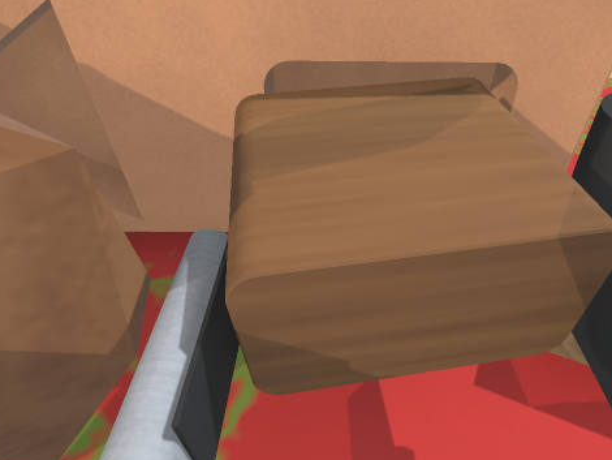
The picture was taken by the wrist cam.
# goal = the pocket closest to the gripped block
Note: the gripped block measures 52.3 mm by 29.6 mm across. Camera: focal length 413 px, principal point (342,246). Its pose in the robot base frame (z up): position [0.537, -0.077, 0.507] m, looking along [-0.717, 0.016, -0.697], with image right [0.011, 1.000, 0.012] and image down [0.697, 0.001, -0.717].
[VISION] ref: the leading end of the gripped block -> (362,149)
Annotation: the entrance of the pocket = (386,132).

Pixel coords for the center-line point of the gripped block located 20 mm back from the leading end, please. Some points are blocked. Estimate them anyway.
(382,205)
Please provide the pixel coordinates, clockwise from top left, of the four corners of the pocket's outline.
(260,60), (525,62), (486,189), (275,188)
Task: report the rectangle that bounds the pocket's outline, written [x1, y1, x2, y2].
[260, 60, 525, 189]
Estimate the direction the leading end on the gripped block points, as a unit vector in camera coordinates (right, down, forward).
[-0.16, -0.69, 0.71]
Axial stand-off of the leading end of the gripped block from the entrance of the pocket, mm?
6.1 mm
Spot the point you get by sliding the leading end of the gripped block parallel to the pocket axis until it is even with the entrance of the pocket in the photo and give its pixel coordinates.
(361,136)
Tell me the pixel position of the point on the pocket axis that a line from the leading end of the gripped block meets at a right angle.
(389,146)
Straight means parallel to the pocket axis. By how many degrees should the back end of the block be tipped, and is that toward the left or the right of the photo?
8°, toward the left.
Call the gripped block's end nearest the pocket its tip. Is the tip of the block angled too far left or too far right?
Too far left
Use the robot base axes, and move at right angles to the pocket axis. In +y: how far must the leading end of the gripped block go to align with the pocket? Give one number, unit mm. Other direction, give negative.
6.0
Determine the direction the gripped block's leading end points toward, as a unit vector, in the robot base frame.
[-0.99, -0.15, 0.00]
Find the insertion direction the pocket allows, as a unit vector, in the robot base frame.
[-1.00, 0.00, 0.00]
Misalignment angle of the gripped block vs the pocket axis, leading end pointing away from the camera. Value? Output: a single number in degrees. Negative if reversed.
-2
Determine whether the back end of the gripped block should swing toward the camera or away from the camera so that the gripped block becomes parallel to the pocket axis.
Toward
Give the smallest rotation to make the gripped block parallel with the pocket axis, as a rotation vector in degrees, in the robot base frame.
[0, 0, -9]
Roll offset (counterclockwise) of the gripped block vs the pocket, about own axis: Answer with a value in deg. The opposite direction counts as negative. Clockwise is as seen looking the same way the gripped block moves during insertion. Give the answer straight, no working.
1
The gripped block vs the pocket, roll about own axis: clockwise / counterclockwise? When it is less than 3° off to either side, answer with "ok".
ok
